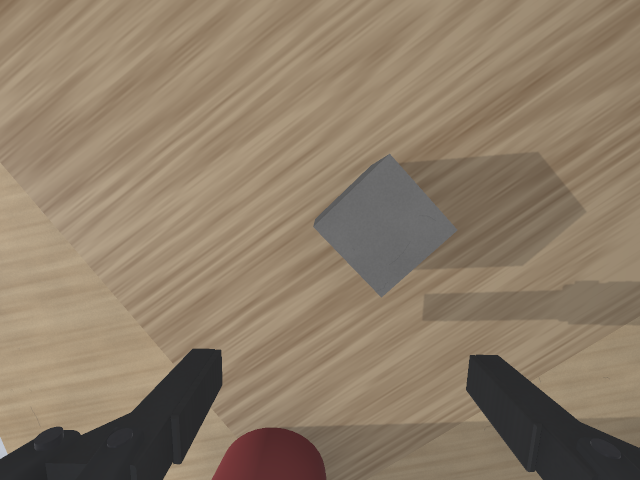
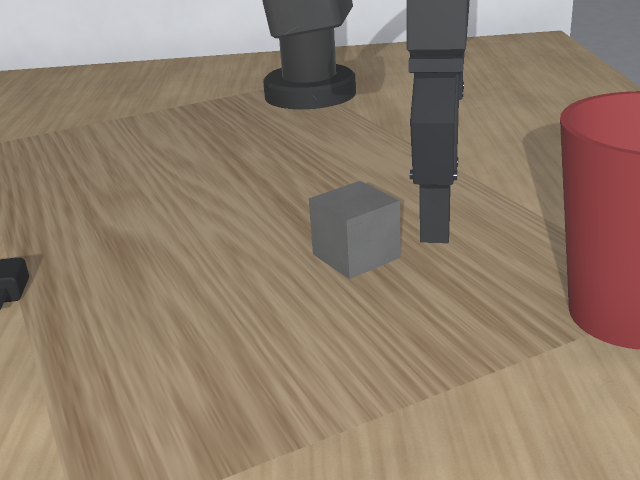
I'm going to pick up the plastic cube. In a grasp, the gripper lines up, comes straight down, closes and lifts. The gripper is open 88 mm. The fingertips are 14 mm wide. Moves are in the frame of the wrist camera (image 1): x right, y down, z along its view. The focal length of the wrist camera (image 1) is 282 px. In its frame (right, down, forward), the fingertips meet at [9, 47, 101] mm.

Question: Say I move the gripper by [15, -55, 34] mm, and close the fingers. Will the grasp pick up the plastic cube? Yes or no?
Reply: Yes

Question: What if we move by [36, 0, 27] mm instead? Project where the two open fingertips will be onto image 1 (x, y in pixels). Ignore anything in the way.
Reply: [323, 340] and [516, 344]

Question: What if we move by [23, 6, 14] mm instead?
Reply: [289, 365] and [505, 370]

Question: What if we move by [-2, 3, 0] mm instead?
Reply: [216, 374] and [461, 380]
